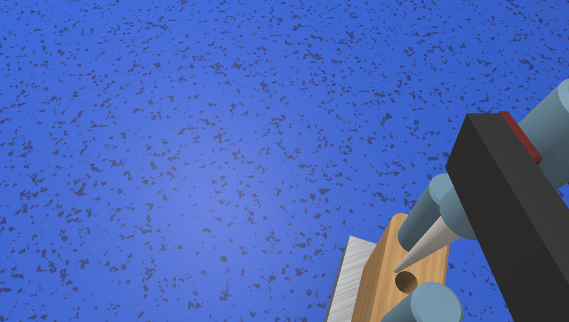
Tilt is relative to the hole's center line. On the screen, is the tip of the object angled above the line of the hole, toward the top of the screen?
No
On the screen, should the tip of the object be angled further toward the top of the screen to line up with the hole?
Yes
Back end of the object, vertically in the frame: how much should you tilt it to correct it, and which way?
1.8°, down
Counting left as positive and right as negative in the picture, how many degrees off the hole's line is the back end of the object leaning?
-9.2°
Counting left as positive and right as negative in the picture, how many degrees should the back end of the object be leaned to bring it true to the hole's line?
9.2°
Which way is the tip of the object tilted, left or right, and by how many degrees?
Left, 9.2 degrees
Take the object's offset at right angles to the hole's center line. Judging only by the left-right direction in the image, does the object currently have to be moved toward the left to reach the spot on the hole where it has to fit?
No
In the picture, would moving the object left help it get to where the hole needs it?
No
